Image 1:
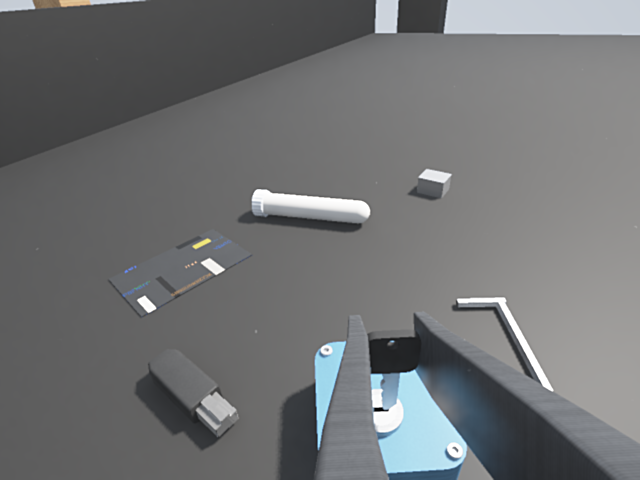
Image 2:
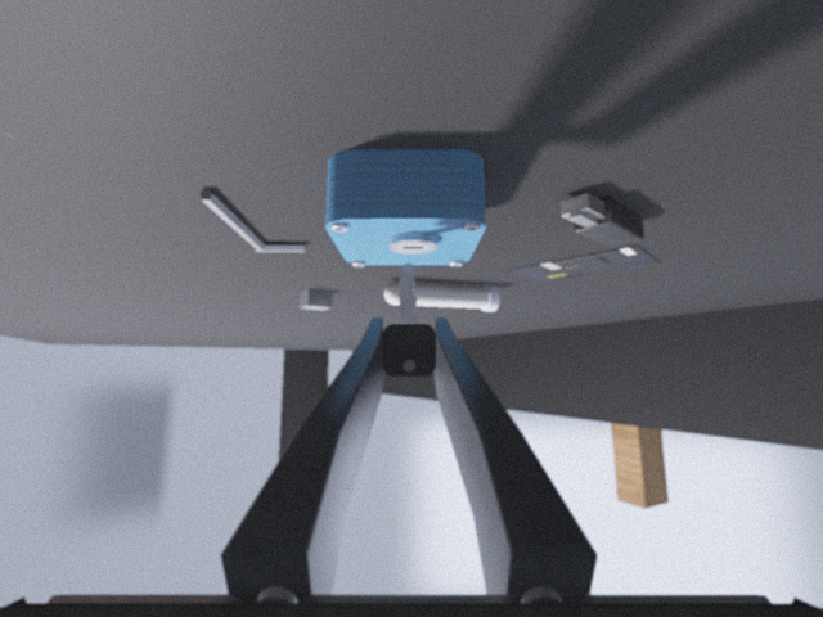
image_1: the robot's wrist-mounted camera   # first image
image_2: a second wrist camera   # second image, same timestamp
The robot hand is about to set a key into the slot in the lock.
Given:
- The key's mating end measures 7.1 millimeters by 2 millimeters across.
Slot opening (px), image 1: x=379, y=409
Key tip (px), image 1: x=386, y=406
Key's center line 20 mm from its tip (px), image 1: x=389, y=373
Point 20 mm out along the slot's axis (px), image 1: x=382, y=378
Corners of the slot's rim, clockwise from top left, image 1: x=370, y=407, x=388, y=406, x=389, y=411, x=371, y=412
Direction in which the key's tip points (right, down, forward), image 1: [0.05, 0.83, 0.56]
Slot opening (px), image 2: x=413, y=247
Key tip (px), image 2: x=408, y=263
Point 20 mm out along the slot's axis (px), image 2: x=413, y=300
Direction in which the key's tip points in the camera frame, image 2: [0.00, -0.98, 0.17]
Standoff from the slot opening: 7 mm
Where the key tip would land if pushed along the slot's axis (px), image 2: x=408, y=244
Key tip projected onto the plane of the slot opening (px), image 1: x=385, y=417
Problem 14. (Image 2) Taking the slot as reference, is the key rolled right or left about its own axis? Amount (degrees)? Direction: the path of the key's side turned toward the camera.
1 degree right
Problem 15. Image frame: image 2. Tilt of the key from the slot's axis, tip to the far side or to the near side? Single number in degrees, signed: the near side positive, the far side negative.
0
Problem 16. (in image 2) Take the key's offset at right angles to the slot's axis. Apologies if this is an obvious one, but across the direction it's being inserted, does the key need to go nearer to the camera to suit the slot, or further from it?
further
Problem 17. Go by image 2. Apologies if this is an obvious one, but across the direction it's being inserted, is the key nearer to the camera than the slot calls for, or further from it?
nearer
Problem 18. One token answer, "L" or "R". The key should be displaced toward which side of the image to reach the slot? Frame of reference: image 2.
R
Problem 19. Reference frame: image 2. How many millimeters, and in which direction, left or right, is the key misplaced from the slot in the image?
2 mm, left
